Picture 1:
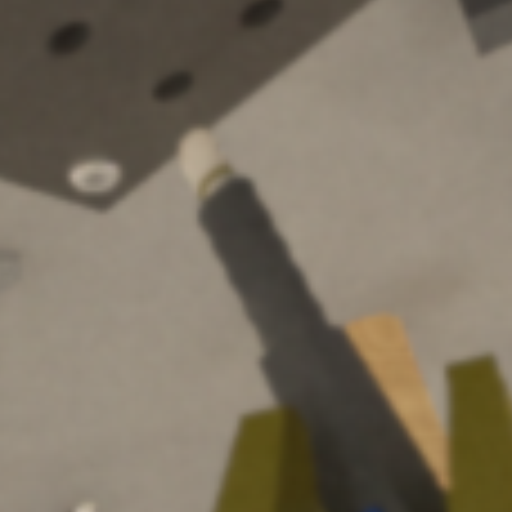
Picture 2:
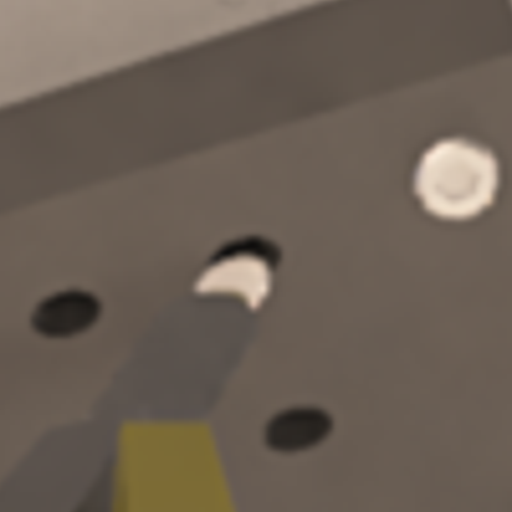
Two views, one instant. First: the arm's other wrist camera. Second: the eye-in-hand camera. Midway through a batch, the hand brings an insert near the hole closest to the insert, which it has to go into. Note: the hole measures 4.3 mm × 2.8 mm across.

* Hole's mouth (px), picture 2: (244, 261)
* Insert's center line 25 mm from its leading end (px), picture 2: (100, 488)
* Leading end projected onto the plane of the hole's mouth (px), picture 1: (180, 91)
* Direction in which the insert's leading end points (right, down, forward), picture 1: [-0.43, -0.80, 0.42]
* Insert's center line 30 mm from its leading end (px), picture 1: (340, 418)
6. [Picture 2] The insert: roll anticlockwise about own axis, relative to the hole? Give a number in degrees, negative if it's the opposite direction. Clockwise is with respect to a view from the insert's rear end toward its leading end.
3
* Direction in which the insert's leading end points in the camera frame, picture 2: [0.35, -0.50, 0.79]
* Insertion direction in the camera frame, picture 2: [0.13, -0.46, 0.88]
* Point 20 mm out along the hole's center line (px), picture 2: (236, 393)
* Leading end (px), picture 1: (193, 141)
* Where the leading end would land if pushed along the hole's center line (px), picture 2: (241, 246)
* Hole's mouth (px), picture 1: (173, 86)
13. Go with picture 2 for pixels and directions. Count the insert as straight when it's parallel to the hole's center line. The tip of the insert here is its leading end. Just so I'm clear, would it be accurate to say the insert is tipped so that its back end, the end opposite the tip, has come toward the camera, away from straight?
No
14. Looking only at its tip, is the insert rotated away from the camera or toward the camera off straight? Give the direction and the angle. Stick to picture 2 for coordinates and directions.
Toward the camera, 5°
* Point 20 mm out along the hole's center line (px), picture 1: (224, 292)
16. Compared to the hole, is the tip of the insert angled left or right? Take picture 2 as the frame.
Right.
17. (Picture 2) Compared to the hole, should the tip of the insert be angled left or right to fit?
Left.
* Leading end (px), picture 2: (239, 276)
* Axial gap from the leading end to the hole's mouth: 5.2 mm
